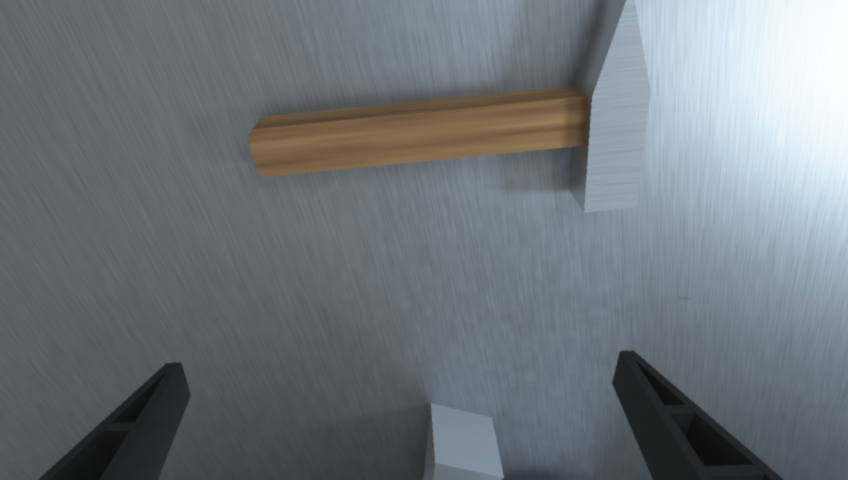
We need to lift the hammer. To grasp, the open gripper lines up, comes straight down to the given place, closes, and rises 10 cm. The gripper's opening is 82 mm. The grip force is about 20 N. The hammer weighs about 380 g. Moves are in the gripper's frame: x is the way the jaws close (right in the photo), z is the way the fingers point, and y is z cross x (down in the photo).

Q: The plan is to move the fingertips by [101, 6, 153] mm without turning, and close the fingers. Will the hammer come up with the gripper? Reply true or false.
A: false

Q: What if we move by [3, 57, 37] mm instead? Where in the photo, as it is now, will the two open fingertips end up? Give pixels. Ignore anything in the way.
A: [278, 430] and [548, 422]

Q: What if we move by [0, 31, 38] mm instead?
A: [257, 362] and [548, 354]

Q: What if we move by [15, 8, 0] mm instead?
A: [275, 409] and [682, 396]
